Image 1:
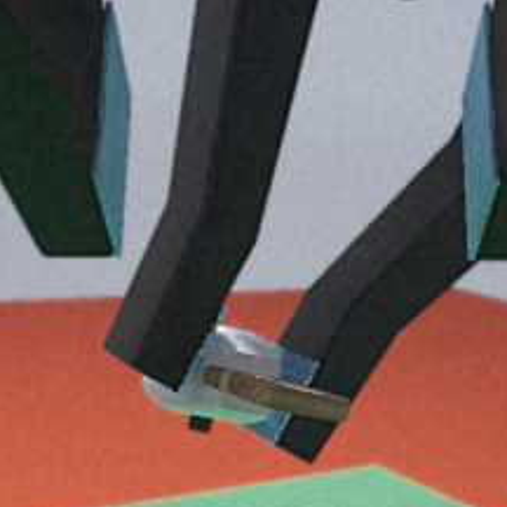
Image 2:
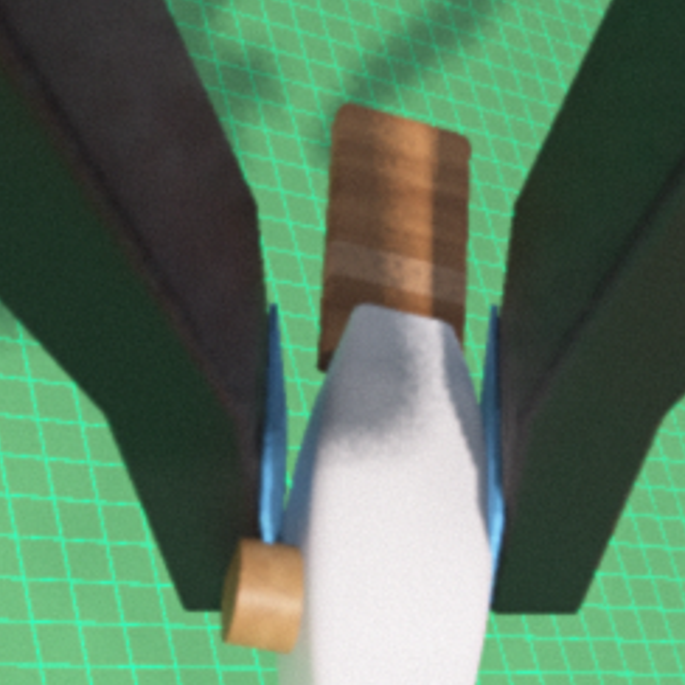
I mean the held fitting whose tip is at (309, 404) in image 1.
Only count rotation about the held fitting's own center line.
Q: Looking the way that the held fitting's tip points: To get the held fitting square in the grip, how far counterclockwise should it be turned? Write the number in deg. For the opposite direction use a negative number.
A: 17
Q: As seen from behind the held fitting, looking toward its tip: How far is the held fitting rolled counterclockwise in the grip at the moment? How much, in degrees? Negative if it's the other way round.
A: -17
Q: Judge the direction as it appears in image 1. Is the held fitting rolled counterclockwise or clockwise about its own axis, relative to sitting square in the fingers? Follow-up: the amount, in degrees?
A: 17 deg counterclockwise
